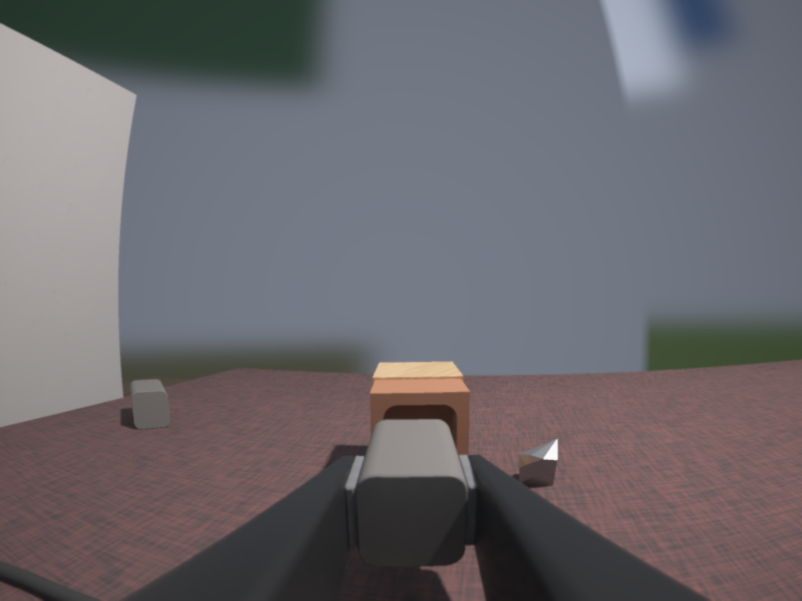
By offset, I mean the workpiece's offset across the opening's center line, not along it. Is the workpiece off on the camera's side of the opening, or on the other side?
the other side
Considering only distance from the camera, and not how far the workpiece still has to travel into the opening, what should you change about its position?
Move it closer to the camera
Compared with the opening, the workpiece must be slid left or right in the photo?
Right
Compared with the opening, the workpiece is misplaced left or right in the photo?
Left
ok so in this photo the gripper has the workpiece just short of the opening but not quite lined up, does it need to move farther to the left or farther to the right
farther to the right
